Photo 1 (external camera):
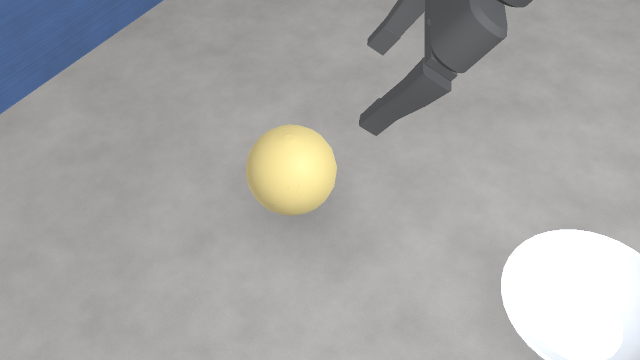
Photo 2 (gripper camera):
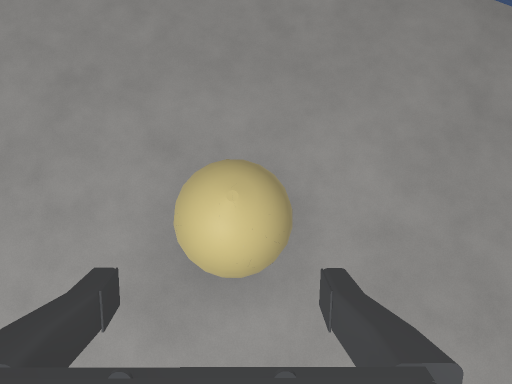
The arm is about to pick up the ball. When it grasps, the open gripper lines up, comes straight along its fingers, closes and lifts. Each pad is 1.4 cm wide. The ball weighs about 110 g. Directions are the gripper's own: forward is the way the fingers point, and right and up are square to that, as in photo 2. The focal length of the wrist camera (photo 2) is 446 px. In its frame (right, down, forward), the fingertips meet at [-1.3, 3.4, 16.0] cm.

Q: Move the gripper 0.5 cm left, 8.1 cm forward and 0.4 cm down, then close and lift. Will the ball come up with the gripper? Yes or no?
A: No
